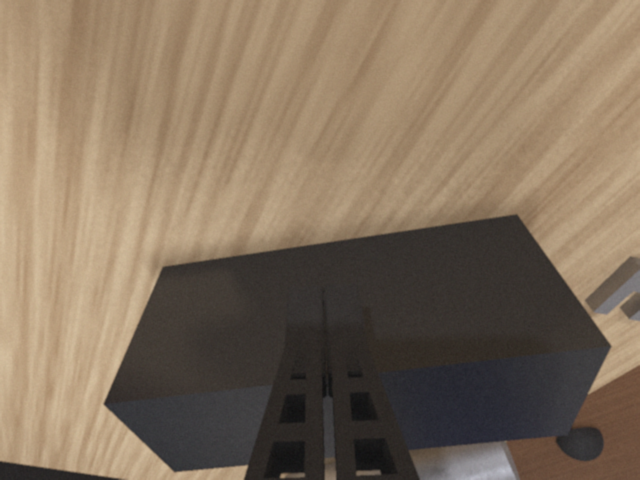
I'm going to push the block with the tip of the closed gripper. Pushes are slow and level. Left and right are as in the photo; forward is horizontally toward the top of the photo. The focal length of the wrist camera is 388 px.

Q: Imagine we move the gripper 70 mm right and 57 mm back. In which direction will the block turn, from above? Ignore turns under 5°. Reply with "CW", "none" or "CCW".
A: CW

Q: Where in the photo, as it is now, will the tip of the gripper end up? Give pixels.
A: [518, 401]

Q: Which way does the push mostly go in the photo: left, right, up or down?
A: right

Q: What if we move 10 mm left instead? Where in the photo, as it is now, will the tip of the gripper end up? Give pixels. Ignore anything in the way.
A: [288, 298]

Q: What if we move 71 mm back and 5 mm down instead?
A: [322, 411]
